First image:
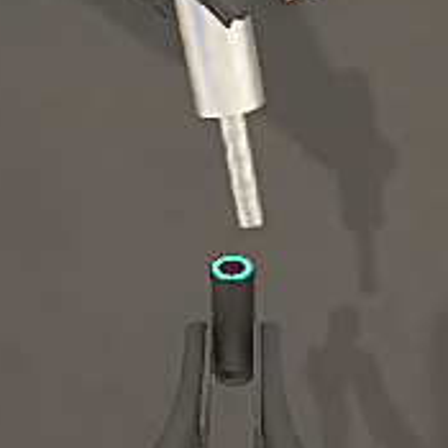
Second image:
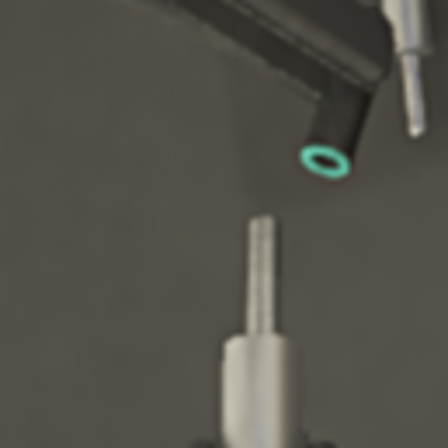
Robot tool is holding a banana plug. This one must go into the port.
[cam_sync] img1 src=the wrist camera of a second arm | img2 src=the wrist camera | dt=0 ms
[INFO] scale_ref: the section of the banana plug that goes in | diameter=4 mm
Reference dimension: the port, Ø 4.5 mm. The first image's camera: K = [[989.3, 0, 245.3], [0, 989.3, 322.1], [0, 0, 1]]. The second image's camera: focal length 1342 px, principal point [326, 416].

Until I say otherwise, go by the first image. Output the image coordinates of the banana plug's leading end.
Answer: [252, 225]
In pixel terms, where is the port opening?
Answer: [232, 267]
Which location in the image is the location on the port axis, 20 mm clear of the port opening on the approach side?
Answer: [229, 156]
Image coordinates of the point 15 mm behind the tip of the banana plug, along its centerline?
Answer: [234, 127]
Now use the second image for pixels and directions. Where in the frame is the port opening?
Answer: [325, 161]
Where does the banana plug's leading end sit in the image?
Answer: [265, 219]
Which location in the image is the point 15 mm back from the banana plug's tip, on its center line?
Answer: [264, 326]
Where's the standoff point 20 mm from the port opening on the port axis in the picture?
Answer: [281, 293]
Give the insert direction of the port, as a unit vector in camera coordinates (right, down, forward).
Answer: [0.28, -0.91, 0.32]
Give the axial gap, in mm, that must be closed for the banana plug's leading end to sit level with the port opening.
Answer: 10.5 mm
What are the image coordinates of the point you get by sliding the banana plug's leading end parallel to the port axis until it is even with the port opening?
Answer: [289, 152]
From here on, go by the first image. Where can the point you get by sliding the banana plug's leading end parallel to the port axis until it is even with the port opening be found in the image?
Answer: [253, 282]
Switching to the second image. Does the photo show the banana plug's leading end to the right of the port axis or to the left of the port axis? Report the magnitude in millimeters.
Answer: left, 5.0 mm
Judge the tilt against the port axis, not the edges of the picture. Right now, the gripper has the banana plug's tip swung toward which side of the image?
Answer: Left
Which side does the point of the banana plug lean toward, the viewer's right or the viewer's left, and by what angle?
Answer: The viewer's left, 16°
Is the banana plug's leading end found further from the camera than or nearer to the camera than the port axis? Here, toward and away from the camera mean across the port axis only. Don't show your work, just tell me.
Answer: further
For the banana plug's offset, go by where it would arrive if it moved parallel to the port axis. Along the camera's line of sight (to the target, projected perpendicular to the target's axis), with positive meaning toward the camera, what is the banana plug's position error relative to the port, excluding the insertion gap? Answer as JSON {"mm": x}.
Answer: {"mm": -0.9}
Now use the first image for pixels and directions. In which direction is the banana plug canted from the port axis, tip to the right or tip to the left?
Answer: right
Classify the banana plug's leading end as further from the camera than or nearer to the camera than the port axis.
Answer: nearer
